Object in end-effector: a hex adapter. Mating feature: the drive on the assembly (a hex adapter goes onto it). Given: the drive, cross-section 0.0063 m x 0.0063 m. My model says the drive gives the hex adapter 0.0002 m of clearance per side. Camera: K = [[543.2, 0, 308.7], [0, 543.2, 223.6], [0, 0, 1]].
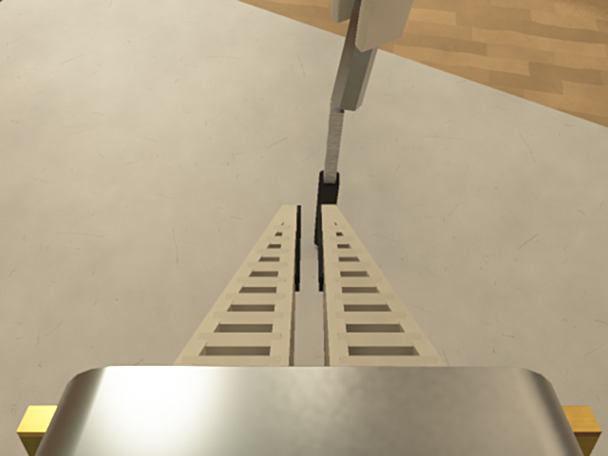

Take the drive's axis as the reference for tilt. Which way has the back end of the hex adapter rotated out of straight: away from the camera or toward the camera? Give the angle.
Away from the camera, 17°
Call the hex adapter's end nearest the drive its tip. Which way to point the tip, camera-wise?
Away from the camera.
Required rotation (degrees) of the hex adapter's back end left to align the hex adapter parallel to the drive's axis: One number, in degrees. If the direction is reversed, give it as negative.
7
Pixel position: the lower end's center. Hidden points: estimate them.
(345, 103)
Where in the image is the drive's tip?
(337, 107)
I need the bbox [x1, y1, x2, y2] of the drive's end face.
[329, 101, 344, 113]
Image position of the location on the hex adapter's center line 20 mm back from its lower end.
(357, 61)
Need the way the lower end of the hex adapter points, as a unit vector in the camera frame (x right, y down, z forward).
[-0.19, 0.72, 0.66]
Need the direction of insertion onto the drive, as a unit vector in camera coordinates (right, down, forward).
[-0.03, 0.52, 0.85]
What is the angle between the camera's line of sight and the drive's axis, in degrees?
44°
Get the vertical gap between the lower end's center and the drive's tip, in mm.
3.1 mm
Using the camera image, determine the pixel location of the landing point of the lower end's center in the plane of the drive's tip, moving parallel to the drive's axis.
(345, 108)
